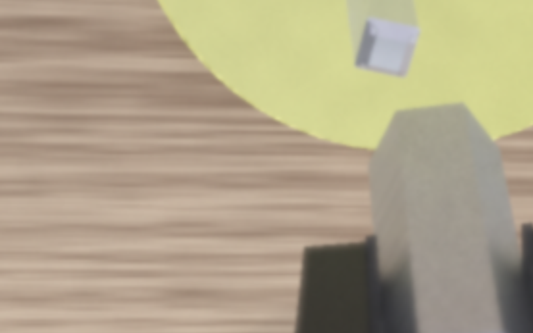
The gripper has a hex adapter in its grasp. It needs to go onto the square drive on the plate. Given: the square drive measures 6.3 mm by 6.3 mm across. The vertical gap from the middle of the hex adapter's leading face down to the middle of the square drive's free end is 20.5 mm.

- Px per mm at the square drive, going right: 8.8

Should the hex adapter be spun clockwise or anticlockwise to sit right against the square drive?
anticlockwise

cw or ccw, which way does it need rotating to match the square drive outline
ccw

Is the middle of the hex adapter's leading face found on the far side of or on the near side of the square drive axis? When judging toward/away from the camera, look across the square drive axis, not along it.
Far side

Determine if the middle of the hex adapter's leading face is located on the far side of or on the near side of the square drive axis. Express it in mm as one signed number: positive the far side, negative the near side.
1.4
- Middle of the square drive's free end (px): x=387, y=53
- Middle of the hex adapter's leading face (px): x=433, y=154
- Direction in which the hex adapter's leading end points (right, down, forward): [-0.03, -0.73, 0.68]

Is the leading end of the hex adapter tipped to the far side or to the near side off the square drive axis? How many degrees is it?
Near side, 2.0°

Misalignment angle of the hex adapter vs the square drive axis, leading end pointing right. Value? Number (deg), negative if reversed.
2.0
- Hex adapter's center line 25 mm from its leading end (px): x=454, y=310
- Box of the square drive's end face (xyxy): [360, 28, 415, 78]
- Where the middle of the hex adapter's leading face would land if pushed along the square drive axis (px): x=414, y=59
